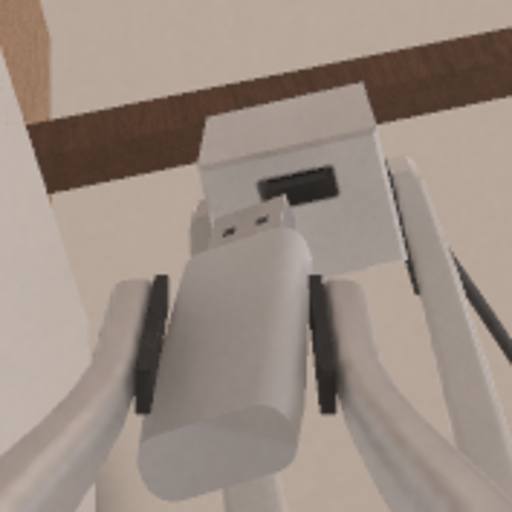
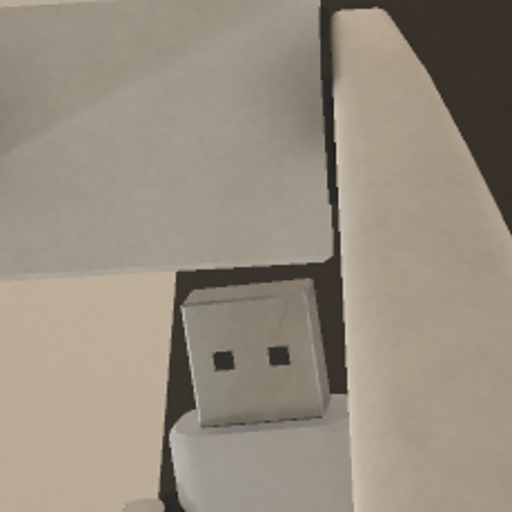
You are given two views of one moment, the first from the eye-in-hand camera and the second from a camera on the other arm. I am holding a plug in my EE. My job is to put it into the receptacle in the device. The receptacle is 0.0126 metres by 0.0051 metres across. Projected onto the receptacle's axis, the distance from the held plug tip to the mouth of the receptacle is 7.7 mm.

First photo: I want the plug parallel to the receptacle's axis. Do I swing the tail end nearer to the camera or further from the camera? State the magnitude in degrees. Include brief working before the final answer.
If it were straight, the plug would be seen about 26° from end-on
It's seen about 30° from end-on
Its tail end leans 30 - 26 = 4° further from the camera, so its tip points nearer to the camera
=> 4 deg nearer
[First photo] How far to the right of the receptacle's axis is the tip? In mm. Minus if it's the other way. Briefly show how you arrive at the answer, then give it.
Tip at (254, 219), receptacle at (298, 188)
Gap along the axis ≈ 7.7 mm
Pushed straight in, it lands at (255, 196)
Its miss has a component of 42.6 px to the left
Scale that way ≈ 6.1 px/mm
Offset = 42.6 / 6.1 = 7.0 mm
=> -7.0
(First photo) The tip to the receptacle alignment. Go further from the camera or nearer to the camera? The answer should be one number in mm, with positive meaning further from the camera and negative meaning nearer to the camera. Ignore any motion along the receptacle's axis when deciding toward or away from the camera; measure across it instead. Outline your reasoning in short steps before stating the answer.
The first photo: tip at (254, 219), receptacle at (298, 188)
The second photo: tip at (247, 290), receptacle at (165, 216)
Let g be the gap along the axis, d the offset away from the first photo's camera, and s the offset to the right in the first photo
s ≈ -7.0 mm
In the first photo it looks 4.0 mm out along the axis: 0.41 g + 0.91 d + 0.05 s = 4.0
In the second photo it looks 7.5 mm out along the axis: 0.96 g + 0.29 d + 0.03 s = 7.5
Solving: g = 7.6 mm, d = 1.3 mm
=> -1.3
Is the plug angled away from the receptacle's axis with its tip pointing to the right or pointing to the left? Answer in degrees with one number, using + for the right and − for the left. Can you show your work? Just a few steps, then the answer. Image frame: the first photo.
Tip at (254, 219)
30 mm back along its center line: (232, 353)
If it were straight, that would be at (250, 336)
The difference has a component of 17.9 px to the left
At about 8.21 px/mm, that's 17.9 / 8.21 = 2.2 mm
Its tail end leans asin(2.2 / 30) = 4° that way, so its tip points to the right
=> +4
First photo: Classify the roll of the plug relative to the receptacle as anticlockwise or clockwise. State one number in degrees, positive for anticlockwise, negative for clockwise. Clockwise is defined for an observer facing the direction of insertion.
+9
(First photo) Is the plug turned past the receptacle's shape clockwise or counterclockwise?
counterclockwise
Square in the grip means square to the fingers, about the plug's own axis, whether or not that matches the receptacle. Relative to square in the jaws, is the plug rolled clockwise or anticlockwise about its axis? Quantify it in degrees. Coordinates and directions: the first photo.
22 deg anticlockwise
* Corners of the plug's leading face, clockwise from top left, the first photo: (214, 218), (285, 193), (296, 219), (225, 243)
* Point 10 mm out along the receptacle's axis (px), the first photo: (300, 217)
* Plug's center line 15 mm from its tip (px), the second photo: (270, 445)
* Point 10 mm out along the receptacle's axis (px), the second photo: (173, 320)
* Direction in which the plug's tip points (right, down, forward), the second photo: [-0.15, -0.99, -0.06]
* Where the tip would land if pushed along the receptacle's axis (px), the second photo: (241, 211)
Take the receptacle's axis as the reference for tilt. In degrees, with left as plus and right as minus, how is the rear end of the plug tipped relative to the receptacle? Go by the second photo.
-5°
